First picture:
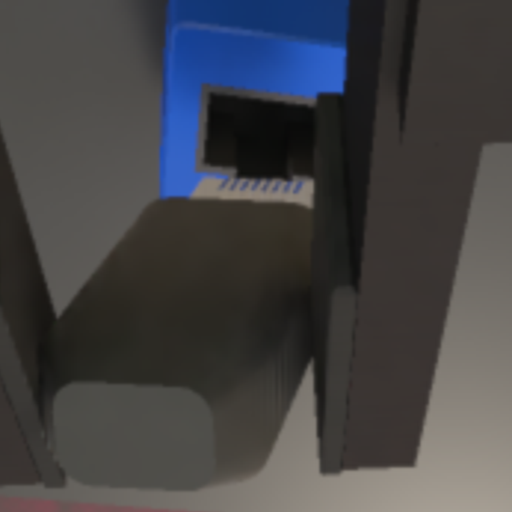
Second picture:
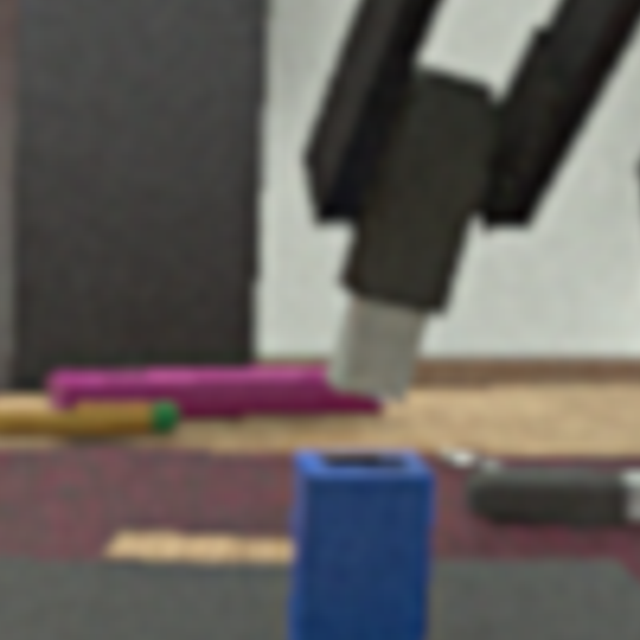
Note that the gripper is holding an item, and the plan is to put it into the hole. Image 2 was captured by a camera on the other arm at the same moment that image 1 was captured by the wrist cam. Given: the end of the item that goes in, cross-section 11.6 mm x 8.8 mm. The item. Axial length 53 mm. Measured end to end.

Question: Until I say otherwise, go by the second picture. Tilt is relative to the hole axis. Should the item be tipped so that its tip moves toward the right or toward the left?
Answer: Its tip should move toward the right.

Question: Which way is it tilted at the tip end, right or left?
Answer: left

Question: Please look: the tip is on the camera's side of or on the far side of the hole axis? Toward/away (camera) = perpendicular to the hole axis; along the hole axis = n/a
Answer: far side

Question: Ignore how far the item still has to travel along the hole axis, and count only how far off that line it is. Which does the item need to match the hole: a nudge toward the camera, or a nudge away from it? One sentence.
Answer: It needs a nudge toward the camera.

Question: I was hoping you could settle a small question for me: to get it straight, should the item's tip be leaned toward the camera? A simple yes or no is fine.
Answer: Yes

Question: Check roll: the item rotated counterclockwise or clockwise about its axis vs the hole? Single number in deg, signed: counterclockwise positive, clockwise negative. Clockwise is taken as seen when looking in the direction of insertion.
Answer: 8.5
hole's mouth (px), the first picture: x=268, y=136
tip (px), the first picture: x=266, y=214
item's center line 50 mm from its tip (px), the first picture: x=143, y=422
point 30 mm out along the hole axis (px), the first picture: x=280, y=268
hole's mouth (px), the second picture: x=364, y=461
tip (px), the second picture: x=365, y=390
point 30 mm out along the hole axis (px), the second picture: x=372, y=274
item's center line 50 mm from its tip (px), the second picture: x=451, y=89
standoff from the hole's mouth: 10.9 mm
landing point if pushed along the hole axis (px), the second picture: x=362, y=457
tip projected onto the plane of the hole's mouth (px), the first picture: x=262, y=169

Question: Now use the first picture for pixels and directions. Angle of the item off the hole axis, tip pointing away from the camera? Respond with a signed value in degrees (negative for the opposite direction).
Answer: 6.8

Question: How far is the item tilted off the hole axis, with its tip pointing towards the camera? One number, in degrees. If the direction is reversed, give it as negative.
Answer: -6.8
